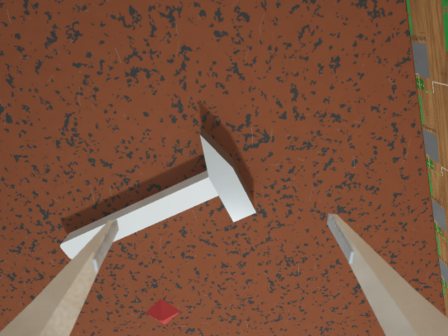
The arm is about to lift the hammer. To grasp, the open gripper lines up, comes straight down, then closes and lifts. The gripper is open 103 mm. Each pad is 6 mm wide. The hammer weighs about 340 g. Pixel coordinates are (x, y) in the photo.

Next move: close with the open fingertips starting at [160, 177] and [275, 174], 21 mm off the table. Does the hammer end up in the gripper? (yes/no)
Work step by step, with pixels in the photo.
Way in: clear.
The fingers overlap it by 3 mm from their tips.
Width at the pads: 27 mm
Once gripped, the pads press on it about 10° from head-on.
Weight: about 340 g
Center of mass: [217, 184], 15 mm horizontally from the middle of where it's gripped
The pads can hold that.
Answer: yes
